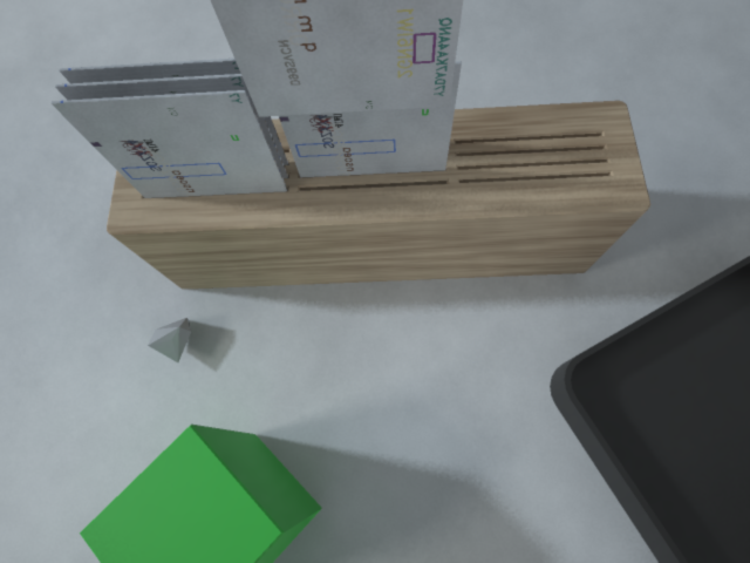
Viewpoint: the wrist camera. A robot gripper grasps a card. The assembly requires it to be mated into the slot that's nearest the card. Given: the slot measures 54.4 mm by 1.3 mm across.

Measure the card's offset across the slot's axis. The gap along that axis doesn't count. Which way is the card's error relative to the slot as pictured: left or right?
Left
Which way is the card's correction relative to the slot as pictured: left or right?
Right
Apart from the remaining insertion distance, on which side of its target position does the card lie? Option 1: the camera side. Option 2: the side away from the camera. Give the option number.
1
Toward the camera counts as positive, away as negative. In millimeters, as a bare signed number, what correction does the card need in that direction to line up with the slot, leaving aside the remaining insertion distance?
-1
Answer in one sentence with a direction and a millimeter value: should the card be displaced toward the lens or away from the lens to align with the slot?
It should be displaced 1 mm away from the lens.
